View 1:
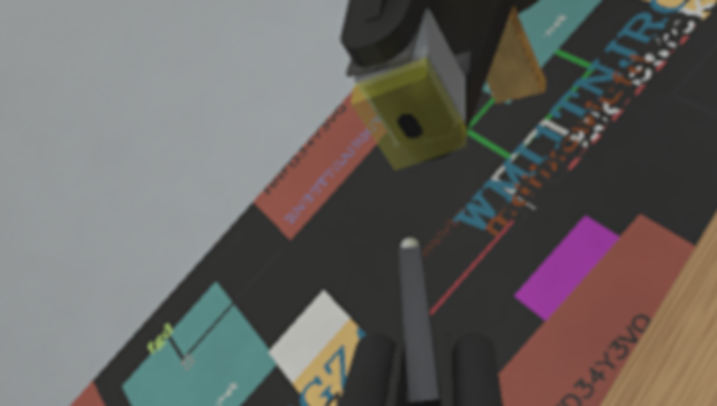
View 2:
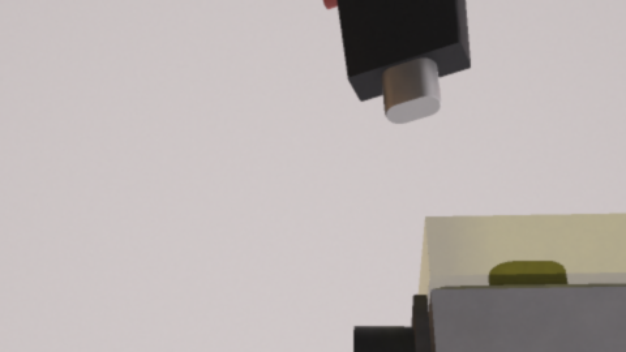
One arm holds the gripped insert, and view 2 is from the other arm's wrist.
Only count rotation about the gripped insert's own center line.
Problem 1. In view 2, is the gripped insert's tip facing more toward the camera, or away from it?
Toward
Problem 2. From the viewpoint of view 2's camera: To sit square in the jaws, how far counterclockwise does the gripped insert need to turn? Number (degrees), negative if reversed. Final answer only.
2
